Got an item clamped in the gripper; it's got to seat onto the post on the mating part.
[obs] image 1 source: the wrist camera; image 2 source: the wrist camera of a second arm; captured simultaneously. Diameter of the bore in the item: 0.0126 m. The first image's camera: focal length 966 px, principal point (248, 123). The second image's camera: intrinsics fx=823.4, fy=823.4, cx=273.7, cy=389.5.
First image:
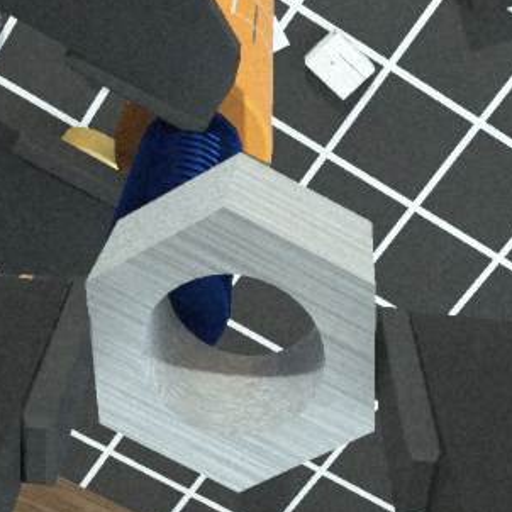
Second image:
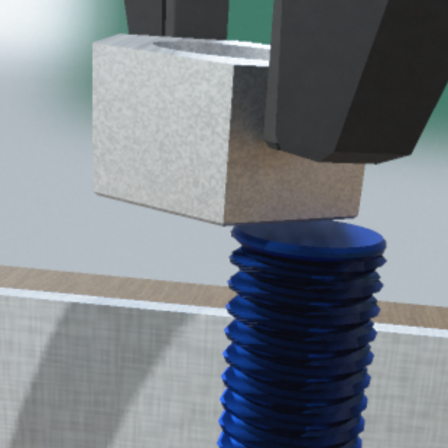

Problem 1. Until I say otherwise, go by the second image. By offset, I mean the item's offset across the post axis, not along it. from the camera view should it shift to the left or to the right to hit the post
to the right

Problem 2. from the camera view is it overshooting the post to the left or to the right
to the left

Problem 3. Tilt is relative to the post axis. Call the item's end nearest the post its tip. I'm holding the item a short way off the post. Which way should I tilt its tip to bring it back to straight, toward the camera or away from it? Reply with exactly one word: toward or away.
toward

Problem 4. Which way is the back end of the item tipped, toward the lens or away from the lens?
Toward the lens

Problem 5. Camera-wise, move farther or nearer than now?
Nearer
